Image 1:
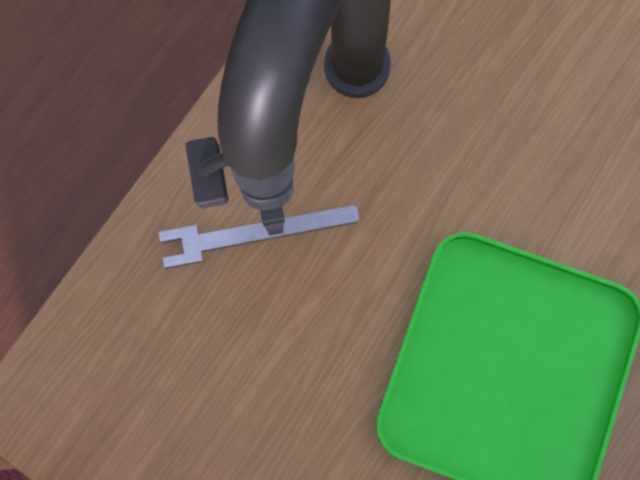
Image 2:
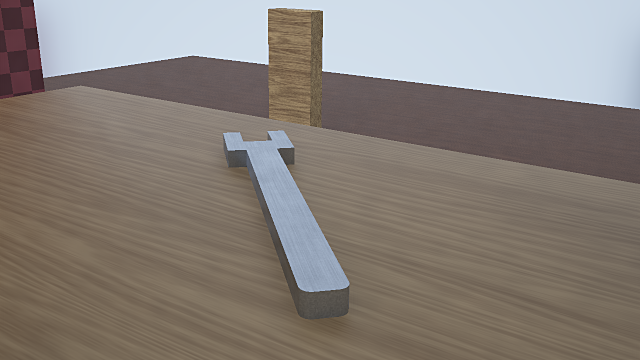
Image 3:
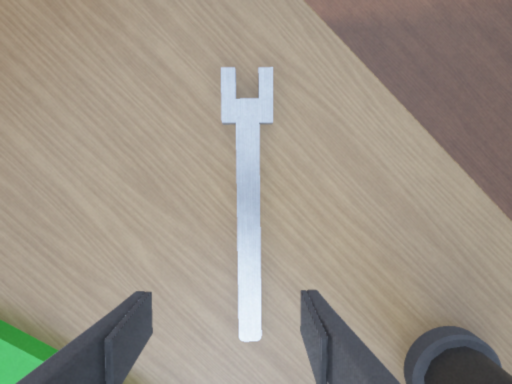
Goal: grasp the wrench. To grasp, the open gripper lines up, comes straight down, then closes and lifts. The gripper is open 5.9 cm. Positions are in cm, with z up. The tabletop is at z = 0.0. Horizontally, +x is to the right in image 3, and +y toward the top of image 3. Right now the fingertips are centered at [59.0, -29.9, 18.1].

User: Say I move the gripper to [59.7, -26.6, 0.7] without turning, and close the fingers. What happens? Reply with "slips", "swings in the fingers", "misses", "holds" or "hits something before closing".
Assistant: holds
